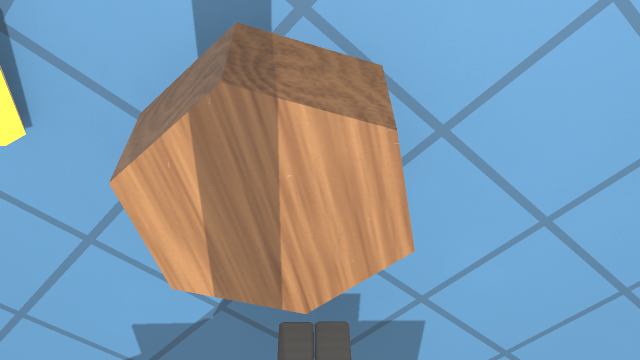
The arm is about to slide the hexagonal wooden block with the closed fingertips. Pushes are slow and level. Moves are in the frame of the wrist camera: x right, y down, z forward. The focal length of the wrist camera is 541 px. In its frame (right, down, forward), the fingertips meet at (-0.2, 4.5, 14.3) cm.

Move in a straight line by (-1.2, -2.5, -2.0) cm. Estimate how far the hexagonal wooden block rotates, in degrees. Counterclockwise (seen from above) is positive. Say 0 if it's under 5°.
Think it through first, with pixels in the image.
The push goes from (314, 349) to (258, 268).
In the image, it goes mostly up.
The center of mass is at (274, 180). Projected to the push's height, it's at (272, 202).
The push's line passes left of the center of mass.
Pushing up, left of the center of mass, turns it clockwise.
Answer: -9
